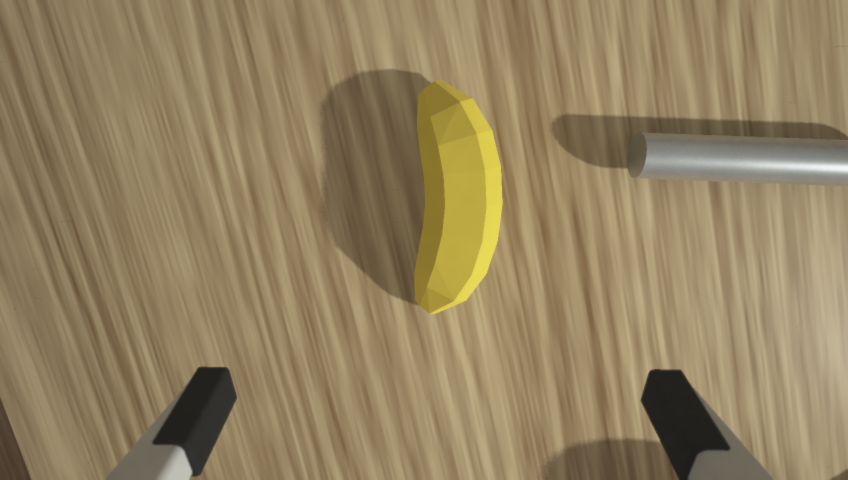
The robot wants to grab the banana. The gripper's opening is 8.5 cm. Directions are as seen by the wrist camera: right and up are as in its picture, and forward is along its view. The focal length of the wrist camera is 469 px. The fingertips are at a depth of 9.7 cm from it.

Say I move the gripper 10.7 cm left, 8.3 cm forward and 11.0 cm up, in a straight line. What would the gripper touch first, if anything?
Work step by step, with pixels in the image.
Path of the gripper's tip: (436, 383) to (151, 29)
Height above the table: 12.2 cm to 2.6 cm
Nothing is in the way.
Answer: Nothing
